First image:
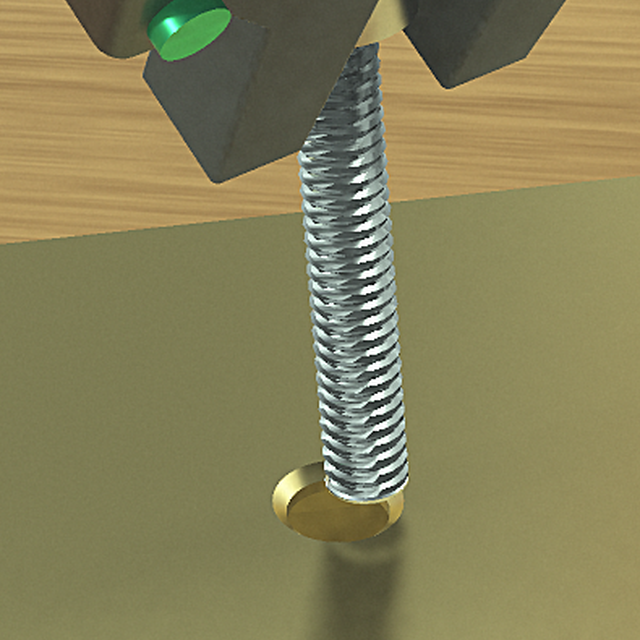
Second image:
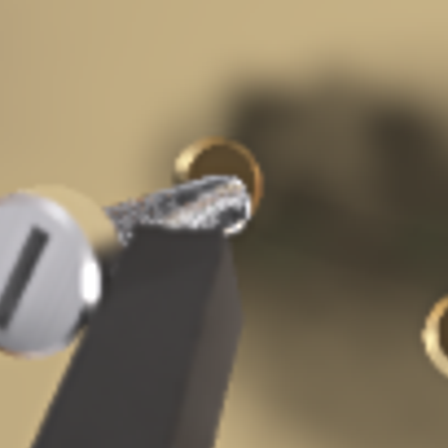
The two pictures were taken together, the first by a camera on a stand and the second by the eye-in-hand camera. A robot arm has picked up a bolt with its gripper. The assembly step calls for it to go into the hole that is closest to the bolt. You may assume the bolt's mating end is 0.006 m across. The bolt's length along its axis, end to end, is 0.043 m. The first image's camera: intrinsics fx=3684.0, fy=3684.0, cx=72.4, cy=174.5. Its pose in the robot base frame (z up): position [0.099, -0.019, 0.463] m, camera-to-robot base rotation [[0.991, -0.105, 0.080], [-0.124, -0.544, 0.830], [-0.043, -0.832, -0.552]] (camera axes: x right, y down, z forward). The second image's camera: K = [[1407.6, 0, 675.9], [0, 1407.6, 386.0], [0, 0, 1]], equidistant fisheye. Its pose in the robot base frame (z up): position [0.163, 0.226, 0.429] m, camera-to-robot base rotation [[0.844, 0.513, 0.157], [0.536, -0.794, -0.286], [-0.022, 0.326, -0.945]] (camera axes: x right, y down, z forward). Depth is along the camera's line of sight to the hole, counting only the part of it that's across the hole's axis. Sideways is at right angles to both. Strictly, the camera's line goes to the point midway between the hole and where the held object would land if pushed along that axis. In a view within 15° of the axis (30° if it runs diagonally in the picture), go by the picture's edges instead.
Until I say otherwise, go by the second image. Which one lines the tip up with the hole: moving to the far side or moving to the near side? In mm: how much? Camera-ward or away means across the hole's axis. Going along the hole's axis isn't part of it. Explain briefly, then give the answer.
The second image: tip at (223, 204), hole at (217, 183)
The first image: tip at (367, 482), hole at (338, 500)
Let g be the gap along the axis, d the offset away from the second image's camera, and s the offset downward in the second image
s ≈ 2.1 mm
In the second image it looks 0.5 mm out along the axis: 0.38 g + 0.92 d - 0.02 s = 0.5
In the first image it looks 1.3 mm out along the axis: 0.78 g - 0.59 d - 0.21 s = 1.3
Solving: g = 2.0 mm, d = -0.3 mm
So: Far side, 0.3 mm

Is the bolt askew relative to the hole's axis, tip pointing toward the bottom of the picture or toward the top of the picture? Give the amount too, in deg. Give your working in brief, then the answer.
Tip at (223, 204)
30 mm back along its center line: (94, 250)
If it were straight, that would be at (97, 286)
The difference has a component of 32.0 px toward the top of the picture
At about 13.04 px/mm, that's 32.0 / 13.04 = 2.5 mm
Its back end leans asin(2.5 / 30) = 5° that way, so its tip points toward the bottom of the picture
So: Down, 5°

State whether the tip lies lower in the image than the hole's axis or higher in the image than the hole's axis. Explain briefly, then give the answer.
Tip at (223, 204), hole at (217, 183)
Gap along the axis ≈ 2.0 mm
Pushed straight in, it lands at (230, 200)
Its miss has a component of 21.1 px toward the bottom of the picture
Scale that way ≈ 10.21 px/mm
Offset = 21.1 / 10.21 = 2.1 mm
So: Lower
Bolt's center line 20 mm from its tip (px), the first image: (348, 236)
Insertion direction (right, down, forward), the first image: [0.04, 0.83, 0.55]
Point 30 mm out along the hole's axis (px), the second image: (92, 258)
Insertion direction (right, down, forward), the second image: [0.02, -0.33, 0.95]
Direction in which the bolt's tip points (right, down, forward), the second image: [0.02, -0.24, 0.97]
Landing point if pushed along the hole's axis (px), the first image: (367, 504)

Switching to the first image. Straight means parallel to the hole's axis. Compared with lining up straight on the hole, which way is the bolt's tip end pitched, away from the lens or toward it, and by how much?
Toward the lens, 4°

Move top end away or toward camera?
toward
